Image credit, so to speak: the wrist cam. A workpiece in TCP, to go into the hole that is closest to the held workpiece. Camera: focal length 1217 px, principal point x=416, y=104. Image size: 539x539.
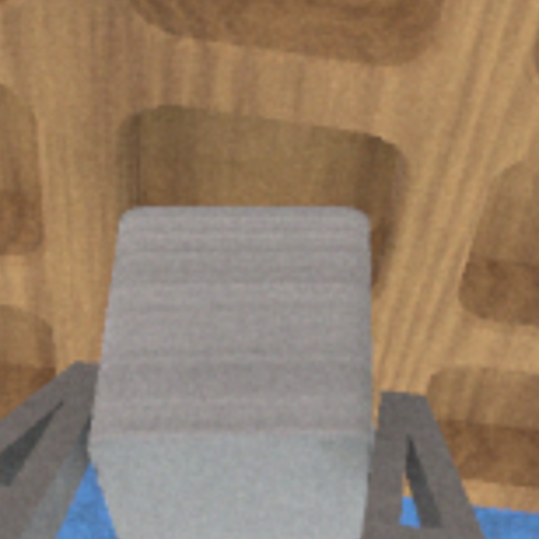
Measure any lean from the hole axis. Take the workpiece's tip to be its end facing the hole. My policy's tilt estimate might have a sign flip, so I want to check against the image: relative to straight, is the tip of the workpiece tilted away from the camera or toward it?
The tip is tilted toward the camera.
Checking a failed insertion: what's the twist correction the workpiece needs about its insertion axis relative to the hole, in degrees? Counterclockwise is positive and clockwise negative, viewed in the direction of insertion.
-6.0°
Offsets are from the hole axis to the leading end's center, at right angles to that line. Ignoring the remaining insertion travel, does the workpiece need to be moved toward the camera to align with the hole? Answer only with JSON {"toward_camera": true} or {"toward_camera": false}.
{"toward_camera": false}
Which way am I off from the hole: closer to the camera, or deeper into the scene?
Closer to the camera.
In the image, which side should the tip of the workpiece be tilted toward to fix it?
Right
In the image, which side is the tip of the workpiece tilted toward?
Left
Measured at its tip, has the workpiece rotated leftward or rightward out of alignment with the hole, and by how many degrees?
Leftward, 5.8°
